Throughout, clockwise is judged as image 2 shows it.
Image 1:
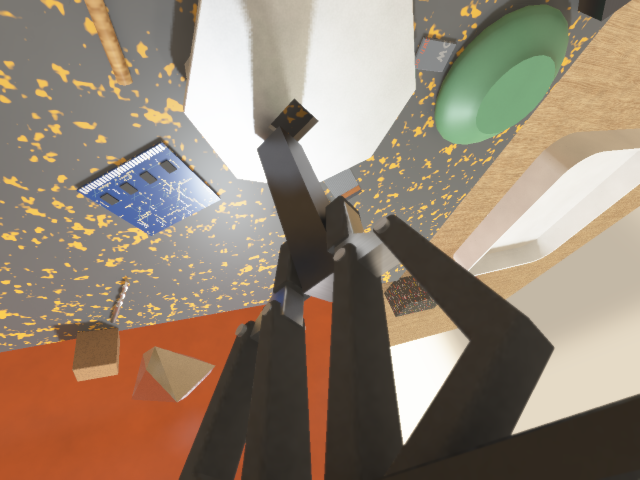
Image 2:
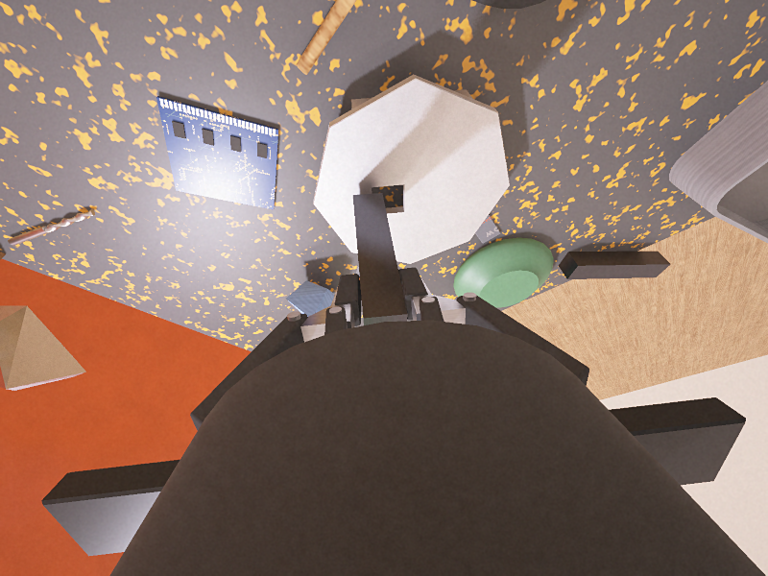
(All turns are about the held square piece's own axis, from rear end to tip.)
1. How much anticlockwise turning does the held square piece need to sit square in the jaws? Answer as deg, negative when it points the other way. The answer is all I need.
4
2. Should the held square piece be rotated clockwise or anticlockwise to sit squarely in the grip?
Anticlockwise
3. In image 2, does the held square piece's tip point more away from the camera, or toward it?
Away
